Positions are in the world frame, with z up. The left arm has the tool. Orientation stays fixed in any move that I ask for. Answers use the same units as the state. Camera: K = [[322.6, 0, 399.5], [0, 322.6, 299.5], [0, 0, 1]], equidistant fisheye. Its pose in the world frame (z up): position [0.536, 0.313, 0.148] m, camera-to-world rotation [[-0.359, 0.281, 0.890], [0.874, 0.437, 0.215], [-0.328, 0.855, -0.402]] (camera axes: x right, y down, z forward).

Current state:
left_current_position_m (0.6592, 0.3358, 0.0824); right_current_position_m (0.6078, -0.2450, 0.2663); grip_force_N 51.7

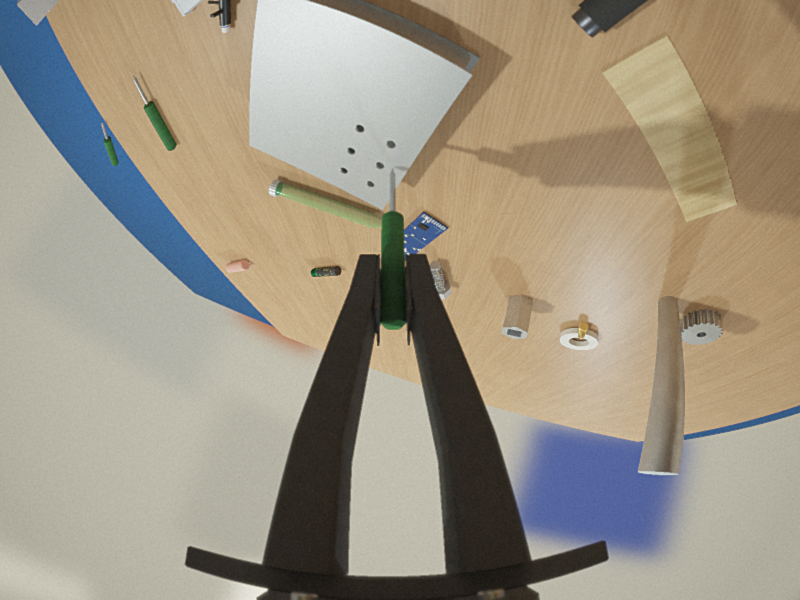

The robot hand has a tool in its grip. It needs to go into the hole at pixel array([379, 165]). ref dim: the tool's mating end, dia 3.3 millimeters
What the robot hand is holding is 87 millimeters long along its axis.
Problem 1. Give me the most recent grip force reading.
51.7 N
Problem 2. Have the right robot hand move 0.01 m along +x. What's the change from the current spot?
(0.0100, 0.0000, 0.0000)
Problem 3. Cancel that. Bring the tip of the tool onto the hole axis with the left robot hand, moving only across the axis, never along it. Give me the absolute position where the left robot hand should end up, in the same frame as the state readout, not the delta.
(0.6633, 0.3291, 0.0824)
